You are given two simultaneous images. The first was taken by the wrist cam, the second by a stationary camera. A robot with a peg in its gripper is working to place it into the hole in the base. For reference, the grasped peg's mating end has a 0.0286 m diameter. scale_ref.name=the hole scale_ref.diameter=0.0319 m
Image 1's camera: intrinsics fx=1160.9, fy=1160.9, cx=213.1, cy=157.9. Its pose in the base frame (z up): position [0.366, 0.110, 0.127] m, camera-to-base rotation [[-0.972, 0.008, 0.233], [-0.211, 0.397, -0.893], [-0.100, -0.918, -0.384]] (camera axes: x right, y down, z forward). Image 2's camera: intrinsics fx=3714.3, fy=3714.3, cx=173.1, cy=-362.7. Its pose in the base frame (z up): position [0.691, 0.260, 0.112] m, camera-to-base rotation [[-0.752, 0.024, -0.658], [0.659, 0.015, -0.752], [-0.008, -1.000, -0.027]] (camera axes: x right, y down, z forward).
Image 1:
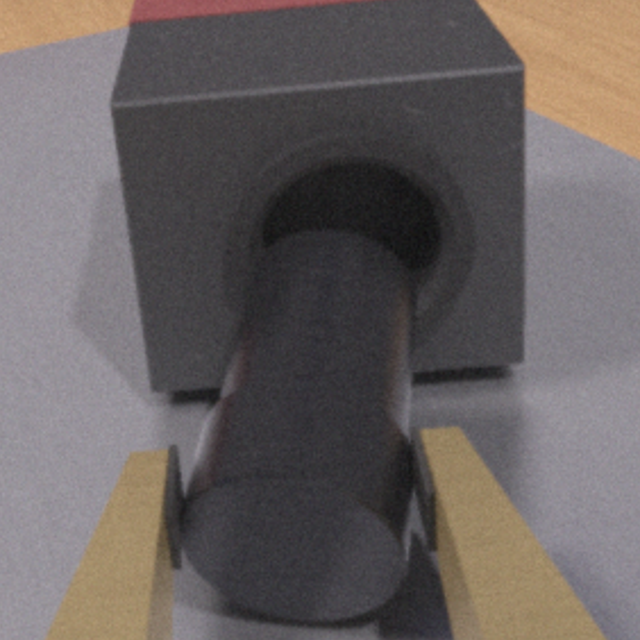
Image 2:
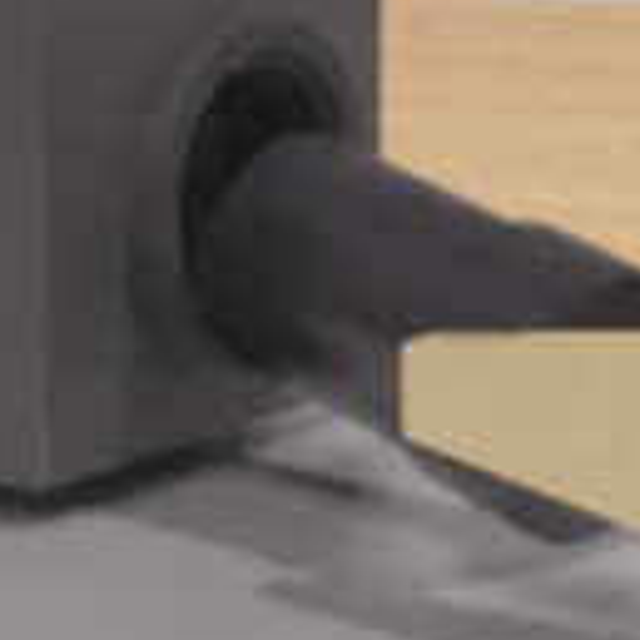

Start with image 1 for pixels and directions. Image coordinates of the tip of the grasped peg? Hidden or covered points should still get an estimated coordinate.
(332, 295)

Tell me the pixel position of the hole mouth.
(351, 251)

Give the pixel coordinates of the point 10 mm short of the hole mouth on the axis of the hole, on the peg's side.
(357, 279)

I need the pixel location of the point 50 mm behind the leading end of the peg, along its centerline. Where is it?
(291, 541)

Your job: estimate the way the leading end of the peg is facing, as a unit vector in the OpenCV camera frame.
[0.19, -0.58, 0.79]

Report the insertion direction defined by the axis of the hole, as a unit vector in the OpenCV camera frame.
[0.01, -0.39, 0.92]

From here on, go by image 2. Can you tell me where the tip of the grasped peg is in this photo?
(288, 247)

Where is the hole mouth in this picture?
(267, 195)

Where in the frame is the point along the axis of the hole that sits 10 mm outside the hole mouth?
(335, 203)

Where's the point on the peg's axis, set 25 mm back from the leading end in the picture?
(433, 321)

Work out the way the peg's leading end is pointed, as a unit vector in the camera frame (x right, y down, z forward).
[-0.64, -0.22, 0.74]

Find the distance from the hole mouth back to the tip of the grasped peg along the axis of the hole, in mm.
5.9 mm

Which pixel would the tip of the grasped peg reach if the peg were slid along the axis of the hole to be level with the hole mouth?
(247, 241)

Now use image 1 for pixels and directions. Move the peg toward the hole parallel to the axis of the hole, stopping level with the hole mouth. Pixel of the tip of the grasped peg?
(329, 278)

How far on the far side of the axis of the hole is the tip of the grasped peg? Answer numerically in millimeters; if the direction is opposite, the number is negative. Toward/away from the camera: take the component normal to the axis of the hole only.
4.5

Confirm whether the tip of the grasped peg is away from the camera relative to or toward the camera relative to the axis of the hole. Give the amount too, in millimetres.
away, 4.5 mm

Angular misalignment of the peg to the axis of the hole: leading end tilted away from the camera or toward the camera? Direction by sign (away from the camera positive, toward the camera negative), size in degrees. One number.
-10.7

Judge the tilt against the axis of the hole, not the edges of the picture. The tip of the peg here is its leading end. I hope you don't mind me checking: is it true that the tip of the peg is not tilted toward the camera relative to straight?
No

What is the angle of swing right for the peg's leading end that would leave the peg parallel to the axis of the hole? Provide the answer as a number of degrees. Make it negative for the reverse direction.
-13.1

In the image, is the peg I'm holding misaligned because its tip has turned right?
Yes
